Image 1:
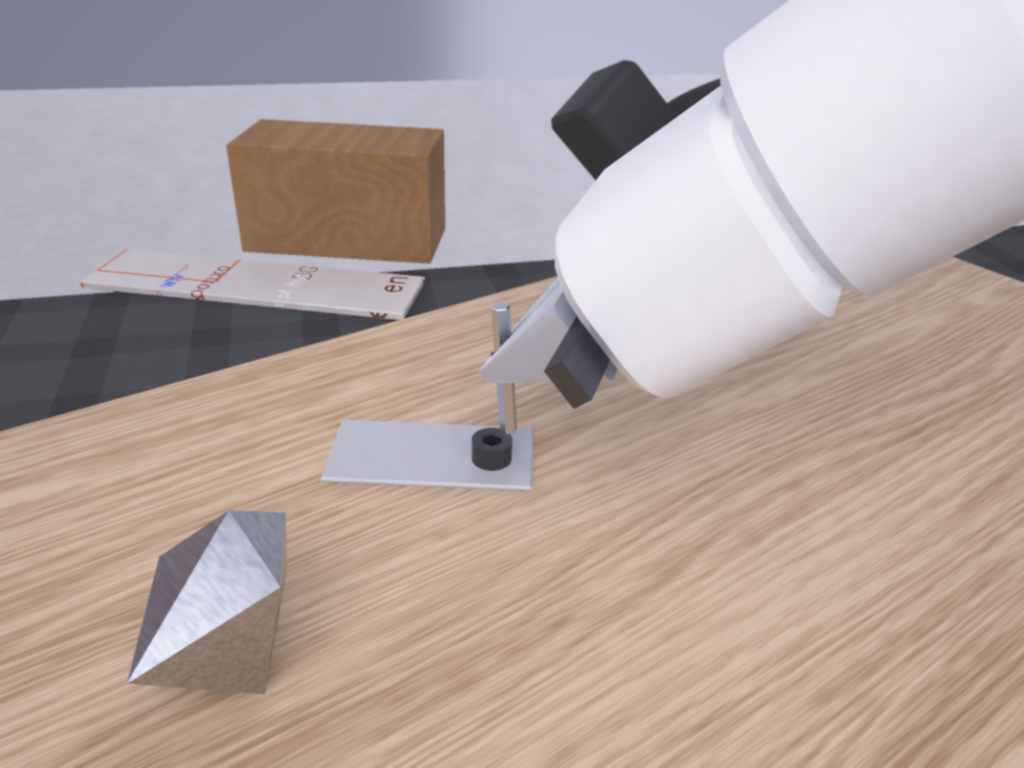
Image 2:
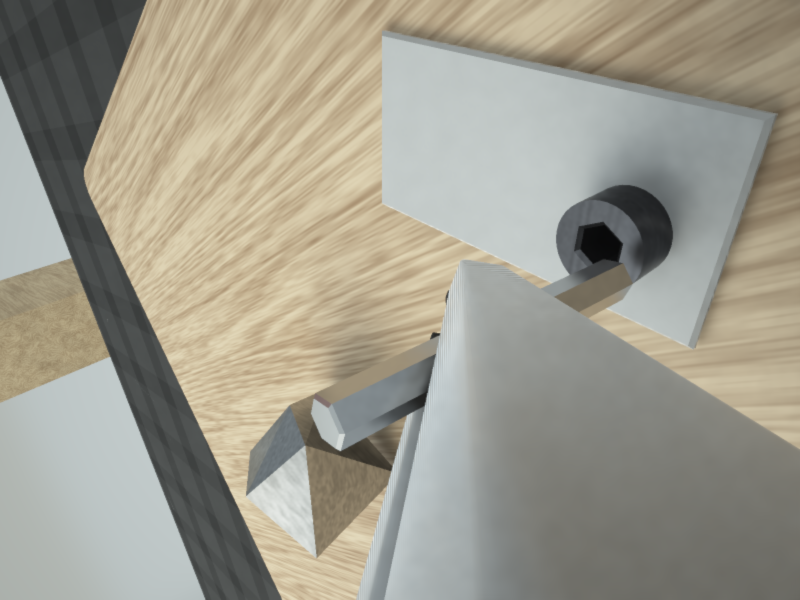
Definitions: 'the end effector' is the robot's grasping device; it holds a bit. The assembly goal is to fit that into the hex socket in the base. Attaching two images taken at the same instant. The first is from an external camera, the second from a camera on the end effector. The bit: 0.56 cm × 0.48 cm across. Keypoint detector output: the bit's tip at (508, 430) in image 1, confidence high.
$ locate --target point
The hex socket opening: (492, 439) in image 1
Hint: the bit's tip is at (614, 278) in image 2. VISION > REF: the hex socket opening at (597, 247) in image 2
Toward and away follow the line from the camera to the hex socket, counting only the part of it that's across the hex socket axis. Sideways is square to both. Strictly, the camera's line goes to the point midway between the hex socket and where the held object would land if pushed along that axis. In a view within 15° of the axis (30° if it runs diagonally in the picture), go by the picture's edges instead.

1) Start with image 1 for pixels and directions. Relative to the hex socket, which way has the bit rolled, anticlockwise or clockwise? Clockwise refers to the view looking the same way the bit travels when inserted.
Clockwise
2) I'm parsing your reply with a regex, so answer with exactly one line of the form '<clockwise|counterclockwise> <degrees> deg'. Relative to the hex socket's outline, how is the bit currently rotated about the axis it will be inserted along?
clockwise 16.2 deg
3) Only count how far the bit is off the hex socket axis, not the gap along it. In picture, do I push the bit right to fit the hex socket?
No
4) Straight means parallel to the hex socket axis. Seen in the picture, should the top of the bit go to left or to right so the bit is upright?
right
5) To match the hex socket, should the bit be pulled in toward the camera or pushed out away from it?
Pushed out
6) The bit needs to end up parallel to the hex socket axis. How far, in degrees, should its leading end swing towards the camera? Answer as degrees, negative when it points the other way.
-1.3
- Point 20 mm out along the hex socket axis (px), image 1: (493, 385)
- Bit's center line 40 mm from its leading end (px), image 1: (501, 315)
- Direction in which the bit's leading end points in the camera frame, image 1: [0.05, 0.85, 0.52]
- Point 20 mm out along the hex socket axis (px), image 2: (503, 302)
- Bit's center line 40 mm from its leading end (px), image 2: (352, 409)
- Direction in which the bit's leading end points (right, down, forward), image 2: [0.78, -0.32, 0.54]
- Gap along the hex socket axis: 4.2 mm
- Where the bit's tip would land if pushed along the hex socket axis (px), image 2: (631, 267)
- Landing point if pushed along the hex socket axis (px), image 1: (508, 441)
